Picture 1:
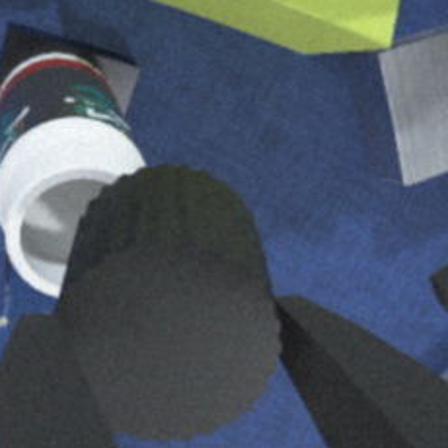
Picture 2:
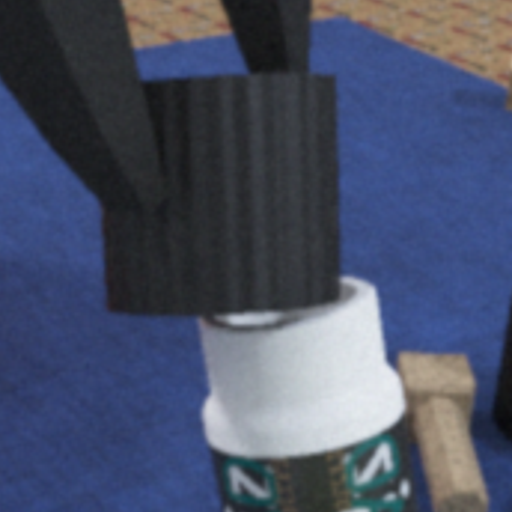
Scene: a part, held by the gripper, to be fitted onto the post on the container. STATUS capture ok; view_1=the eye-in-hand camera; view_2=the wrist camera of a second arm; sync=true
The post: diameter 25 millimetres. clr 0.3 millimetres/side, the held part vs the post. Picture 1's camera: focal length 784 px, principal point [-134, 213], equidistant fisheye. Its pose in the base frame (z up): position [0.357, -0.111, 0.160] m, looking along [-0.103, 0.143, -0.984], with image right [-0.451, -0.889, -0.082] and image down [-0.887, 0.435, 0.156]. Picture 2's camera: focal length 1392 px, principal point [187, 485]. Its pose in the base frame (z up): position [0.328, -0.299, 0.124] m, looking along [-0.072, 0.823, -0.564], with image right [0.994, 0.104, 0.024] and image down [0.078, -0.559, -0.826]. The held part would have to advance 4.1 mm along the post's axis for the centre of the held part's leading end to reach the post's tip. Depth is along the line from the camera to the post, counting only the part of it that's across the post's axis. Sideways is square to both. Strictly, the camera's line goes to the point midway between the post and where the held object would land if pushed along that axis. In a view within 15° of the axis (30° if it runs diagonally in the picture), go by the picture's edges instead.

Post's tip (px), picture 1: [81, 236]
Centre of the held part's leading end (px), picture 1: [166, 254]
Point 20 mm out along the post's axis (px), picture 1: [93, 301]
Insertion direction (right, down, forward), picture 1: [0.15, -0.44, 0.89]
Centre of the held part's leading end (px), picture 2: [223, 303]
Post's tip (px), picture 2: [285, 301]
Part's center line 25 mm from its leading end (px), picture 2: [215, 107]
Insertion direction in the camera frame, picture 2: [0.18, 0.92, 0.36]
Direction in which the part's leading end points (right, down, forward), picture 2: [0.05, 0.97, 0.23]
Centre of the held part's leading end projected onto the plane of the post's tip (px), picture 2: [229, 332]
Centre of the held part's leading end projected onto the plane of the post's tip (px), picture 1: [162, 243]
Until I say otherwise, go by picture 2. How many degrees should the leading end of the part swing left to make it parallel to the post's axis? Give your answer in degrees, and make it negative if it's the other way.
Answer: -7.7
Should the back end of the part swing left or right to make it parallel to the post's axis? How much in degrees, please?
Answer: Left, 7.7°
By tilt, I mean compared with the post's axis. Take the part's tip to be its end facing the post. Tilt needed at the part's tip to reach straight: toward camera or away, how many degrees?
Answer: Away, 8.3°
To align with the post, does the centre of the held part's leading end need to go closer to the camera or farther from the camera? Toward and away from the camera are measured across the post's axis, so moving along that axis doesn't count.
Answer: Farther
